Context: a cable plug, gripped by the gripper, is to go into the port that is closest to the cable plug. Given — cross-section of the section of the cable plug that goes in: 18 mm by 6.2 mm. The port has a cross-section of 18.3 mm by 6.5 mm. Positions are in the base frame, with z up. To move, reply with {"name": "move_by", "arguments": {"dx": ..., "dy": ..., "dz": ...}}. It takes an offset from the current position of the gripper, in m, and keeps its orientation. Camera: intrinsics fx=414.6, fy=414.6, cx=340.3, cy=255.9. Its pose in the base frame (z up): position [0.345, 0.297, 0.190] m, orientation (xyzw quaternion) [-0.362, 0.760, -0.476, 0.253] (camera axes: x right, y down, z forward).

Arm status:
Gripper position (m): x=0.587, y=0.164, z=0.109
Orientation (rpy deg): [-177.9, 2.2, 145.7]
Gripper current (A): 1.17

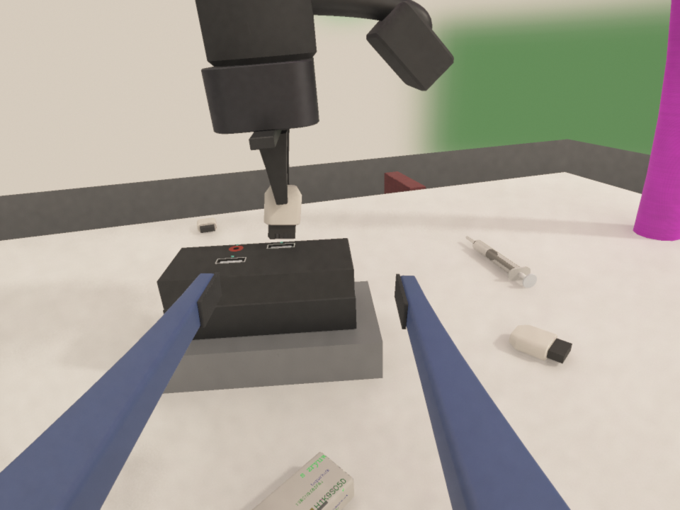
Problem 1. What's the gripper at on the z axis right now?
0.109 m
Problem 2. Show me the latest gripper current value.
1.17 A
